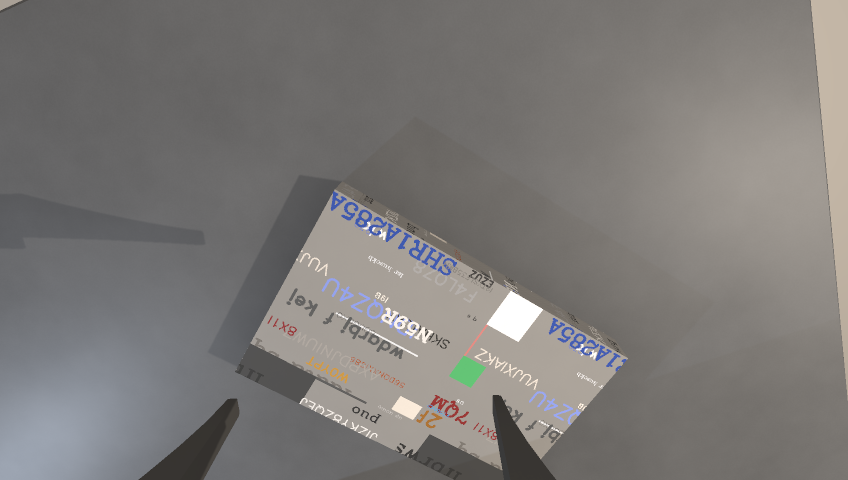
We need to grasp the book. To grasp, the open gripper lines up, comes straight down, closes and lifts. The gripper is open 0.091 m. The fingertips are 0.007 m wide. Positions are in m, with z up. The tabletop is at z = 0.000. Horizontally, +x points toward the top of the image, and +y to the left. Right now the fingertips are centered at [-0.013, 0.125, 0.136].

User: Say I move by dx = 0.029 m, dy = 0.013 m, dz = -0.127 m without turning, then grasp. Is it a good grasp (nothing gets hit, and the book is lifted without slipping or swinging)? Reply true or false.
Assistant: false

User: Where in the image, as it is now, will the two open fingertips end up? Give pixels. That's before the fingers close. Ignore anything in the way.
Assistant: [296, 225] and [447, 222]
